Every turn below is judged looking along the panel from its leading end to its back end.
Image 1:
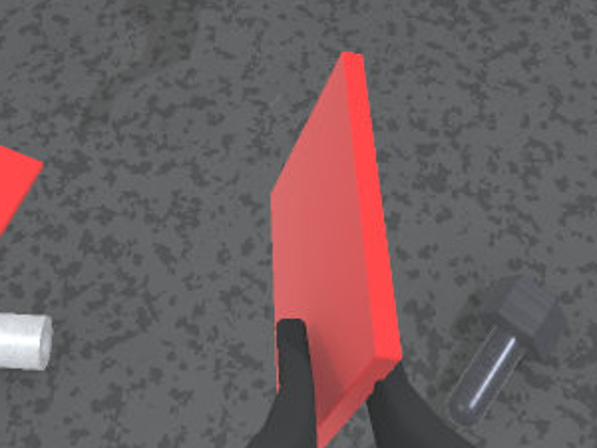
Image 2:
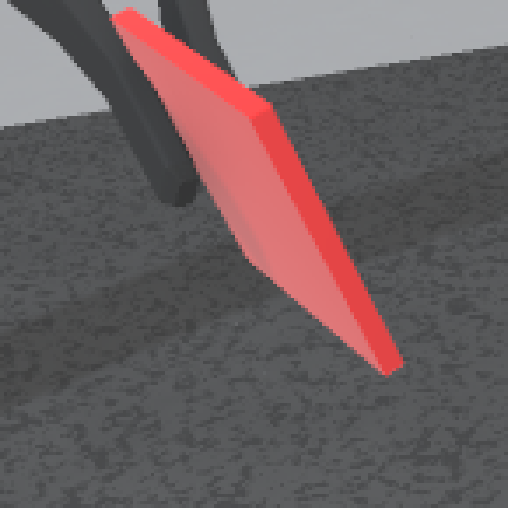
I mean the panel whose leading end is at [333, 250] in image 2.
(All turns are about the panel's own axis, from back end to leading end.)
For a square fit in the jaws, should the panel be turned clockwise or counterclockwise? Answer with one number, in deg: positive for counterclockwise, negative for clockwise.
-17
